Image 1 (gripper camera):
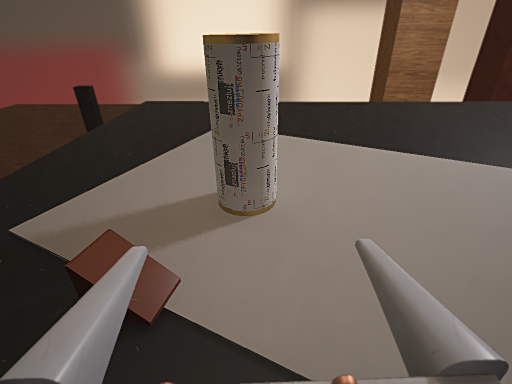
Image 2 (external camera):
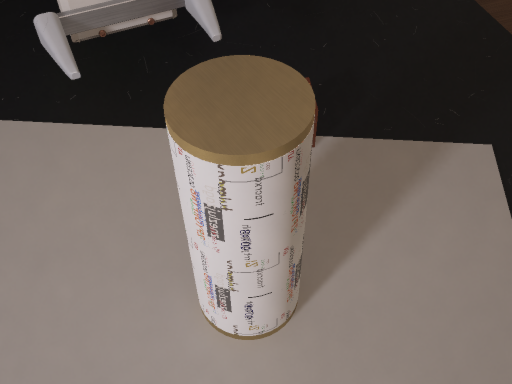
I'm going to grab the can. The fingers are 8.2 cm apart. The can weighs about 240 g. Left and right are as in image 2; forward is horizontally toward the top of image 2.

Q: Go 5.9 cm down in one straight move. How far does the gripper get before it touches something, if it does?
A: About 3.1 cm
